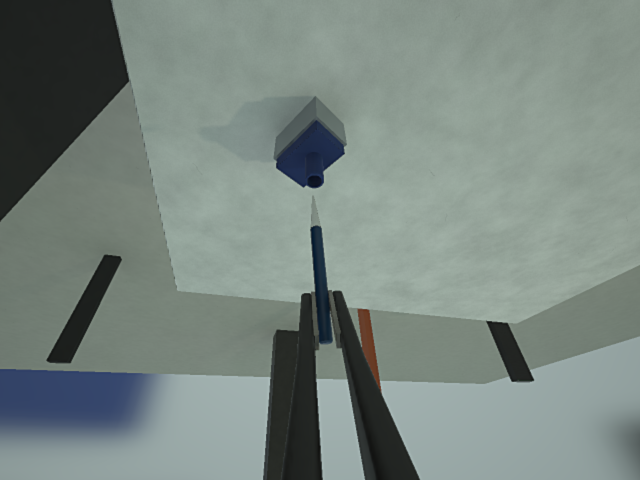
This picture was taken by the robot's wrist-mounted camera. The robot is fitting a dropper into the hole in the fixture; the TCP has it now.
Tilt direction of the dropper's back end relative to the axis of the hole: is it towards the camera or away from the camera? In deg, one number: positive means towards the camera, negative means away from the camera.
-9
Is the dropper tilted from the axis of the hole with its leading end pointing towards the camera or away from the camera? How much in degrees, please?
9° towards
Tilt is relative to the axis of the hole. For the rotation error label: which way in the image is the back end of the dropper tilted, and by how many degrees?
Right, 3°
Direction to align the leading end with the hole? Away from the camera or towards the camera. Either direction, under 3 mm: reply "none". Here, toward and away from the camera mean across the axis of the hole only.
Away
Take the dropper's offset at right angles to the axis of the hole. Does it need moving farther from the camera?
Yes.
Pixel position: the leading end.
(313, 196)
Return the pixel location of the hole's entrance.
(314, 181)
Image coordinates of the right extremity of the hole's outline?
(322, 181)
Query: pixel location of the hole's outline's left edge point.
(306, 181)
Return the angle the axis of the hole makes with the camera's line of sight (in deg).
40
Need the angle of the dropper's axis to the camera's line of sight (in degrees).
52
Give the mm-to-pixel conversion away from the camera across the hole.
0.9
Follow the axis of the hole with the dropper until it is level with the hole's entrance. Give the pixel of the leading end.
(312, 171)
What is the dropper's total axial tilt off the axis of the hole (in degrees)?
10
